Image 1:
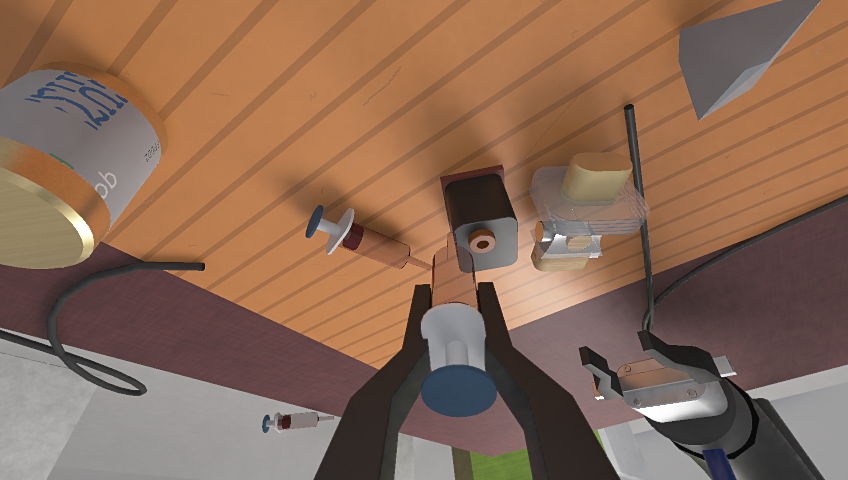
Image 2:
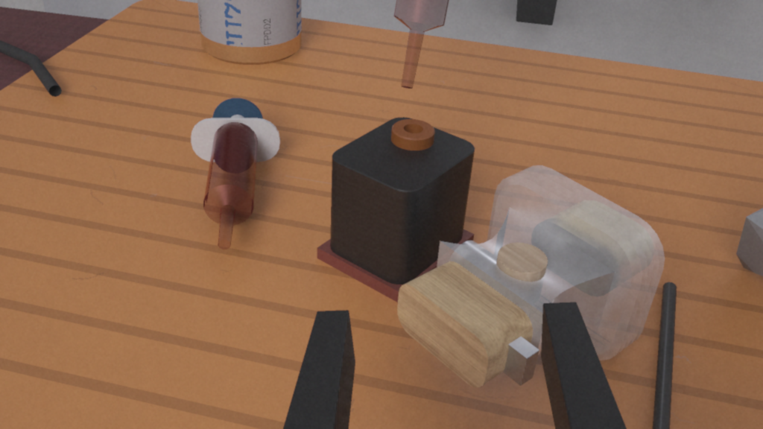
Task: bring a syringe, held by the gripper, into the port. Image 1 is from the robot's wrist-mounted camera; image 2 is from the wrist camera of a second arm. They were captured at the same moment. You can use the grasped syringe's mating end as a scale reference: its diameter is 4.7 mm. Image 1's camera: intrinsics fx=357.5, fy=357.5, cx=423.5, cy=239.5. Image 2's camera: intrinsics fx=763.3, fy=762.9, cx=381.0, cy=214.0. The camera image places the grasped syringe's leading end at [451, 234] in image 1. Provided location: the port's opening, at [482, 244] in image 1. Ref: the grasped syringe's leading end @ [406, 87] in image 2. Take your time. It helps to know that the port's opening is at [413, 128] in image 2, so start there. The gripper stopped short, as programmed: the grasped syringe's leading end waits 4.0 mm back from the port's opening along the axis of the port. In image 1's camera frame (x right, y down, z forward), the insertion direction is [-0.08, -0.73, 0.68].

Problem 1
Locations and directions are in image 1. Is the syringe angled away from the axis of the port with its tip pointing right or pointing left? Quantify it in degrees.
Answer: Right, 3.0 degrees
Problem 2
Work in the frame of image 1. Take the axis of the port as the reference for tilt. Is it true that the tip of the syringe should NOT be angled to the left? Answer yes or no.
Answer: no
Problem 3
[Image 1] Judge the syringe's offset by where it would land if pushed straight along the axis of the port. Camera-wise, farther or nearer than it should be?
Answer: Nearer
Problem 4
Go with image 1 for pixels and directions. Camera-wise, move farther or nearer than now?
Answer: Farther
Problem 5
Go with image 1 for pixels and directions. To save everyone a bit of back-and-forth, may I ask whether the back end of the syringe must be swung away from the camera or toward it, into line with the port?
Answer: Away
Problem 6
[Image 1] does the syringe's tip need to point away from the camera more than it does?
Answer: no
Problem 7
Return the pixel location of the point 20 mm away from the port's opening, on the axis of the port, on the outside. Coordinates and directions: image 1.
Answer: [491, 277]
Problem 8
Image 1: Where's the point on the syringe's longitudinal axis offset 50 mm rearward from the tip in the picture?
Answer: [455, 313]
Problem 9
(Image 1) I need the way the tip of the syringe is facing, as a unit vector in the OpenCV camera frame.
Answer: [0.04, -0.52, 0.85]
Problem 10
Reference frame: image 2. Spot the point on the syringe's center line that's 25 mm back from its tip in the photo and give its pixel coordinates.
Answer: [421, 8]
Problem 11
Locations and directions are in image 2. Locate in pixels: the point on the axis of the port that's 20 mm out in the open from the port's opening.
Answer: [418, 67]
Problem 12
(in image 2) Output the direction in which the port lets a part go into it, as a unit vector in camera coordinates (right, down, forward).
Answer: [-0.05, 0.82, 0.57]
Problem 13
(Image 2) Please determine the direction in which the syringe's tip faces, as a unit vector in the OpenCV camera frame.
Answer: [-0.17, 0.93, 0.33]
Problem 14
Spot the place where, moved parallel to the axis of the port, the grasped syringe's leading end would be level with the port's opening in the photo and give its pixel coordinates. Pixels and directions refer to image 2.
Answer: [405, 98]
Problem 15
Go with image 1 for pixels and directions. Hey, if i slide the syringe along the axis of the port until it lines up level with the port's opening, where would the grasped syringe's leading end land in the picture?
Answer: [450, 228]
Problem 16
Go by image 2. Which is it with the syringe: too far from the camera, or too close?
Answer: Too far from the camera, 20.0 mm.
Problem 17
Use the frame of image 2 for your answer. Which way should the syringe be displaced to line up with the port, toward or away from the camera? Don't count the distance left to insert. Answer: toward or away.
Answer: toward
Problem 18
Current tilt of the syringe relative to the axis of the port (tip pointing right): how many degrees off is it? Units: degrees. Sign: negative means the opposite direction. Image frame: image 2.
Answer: -5.7
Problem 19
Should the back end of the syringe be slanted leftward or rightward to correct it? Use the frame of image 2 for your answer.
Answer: It should be slanted leftward.
